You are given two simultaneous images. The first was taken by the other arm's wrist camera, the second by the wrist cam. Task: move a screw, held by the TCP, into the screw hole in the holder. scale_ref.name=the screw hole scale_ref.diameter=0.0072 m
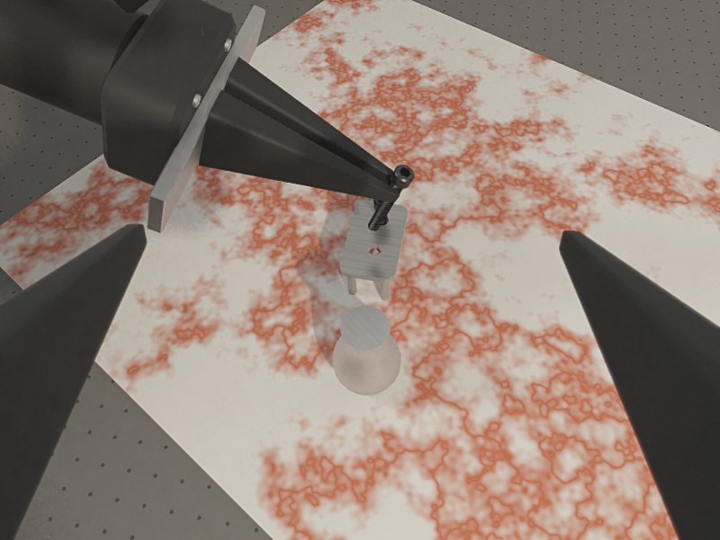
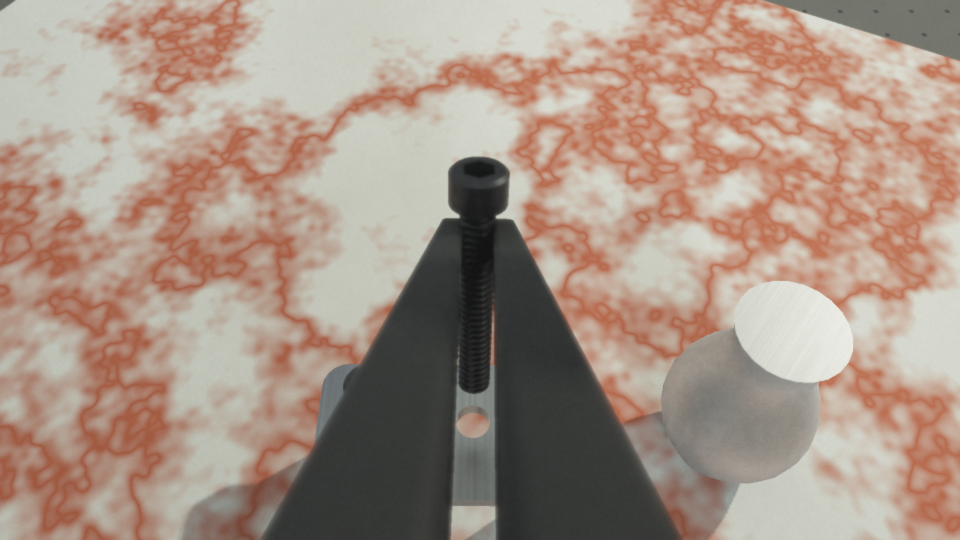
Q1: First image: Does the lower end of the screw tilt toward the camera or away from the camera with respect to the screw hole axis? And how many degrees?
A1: away, 5°

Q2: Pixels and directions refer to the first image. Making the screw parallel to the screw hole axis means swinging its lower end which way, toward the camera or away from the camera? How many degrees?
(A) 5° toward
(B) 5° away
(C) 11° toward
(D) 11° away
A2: A

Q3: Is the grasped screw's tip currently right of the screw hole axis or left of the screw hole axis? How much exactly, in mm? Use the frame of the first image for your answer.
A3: left, 0.8 mm

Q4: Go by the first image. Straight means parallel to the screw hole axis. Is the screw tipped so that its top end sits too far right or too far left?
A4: right

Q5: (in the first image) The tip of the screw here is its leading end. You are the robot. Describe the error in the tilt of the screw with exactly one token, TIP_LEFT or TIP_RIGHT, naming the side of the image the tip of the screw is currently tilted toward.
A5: TIP_LEFT

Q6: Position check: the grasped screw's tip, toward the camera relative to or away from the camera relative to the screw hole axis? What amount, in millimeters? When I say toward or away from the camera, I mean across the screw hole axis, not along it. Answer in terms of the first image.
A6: 0.0 mm

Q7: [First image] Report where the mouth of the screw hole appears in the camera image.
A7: (375, 249)

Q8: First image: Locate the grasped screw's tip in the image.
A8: (373, 226)

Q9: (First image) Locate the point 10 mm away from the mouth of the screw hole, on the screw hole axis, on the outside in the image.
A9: (374, 238)

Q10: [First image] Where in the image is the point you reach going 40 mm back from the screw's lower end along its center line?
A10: (400, 179)

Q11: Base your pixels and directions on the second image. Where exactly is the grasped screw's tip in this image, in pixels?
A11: (473, 383)

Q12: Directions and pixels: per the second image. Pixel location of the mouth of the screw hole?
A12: (472, 421)

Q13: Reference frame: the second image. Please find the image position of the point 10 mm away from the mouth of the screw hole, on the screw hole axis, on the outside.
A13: (473, 401)

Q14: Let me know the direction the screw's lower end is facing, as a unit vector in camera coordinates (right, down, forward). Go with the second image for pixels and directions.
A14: [-0.02, 0.80, 0.60]

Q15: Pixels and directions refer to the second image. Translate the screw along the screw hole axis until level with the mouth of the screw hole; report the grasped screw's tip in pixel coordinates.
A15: (473, 425)

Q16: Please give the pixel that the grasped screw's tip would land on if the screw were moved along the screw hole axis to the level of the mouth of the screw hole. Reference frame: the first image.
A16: (373, 249)

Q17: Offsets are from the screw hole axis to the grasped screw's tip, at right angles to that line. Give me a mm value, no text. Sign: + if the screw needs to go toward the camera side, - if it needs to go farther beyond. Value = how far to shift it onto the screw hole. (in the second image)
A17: -0.8

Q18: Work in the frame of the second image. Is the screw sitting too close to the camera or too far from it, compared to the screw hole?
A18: Too close
